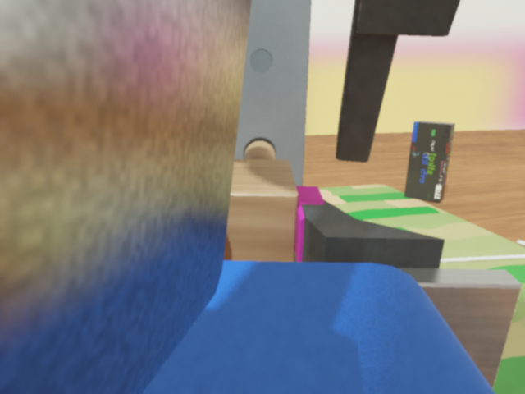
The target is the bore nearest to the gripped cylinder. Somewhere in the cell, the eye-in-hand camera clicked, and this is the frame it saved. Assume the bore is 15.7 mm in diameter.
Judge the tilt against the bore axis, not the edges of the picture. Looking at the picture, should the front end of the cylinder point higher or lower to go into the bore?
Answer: lower
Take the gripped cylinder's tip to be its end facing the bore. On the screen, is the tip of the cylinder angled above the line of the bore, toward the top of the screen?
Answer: Yes
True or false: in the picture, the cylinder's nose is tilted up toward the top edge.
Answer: True
